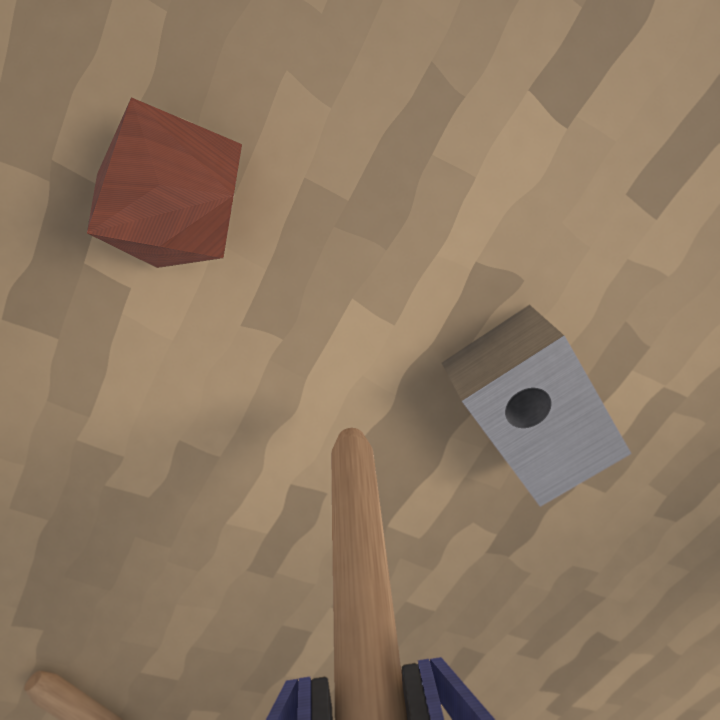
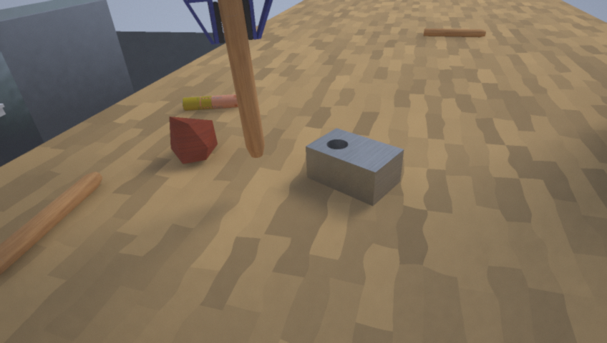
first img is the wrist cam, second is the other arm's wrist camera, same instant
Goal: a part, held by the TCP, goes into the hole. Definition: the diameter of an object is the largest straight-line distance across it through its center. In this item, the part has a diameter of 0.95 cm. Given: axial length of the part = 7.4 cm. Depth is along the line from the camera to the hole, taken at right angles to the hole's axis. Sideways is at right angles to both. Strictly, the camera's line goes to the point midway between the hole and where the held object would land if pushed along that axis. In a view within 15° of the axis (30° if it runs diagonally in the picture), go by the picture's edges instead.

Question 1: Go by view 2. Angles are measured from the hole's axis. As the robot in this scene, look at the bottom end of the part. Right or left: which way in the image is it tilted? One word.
right

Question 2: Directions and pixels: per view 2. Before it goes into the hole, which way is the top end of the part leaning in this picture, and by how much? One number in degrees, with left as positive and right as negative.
2°

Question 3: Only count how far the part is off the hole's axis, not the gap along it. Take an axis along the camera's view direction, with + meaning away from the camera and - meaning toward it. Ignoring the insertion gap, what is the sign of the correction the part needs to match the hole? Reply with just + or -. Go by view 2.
+

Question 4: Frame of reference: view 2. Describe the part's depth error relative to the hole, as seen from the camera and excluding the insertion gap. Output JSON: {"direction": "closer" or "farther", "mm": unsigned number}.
{"direction": "closer", "mm": 12}

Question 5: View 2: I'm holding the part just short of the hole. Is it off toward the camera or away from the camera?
It's off toward the camera.

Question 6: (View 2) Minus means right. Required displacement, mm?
-42 mm

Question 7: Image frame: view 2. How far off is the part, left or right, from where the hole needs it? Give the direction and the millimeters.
42 mm left

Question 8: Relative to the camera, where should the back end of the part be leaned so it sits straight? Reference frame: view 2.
Away from the camera

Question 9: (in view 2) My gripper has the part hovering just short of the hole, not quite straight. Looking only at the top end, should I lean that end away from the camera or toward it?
Away from the camera.
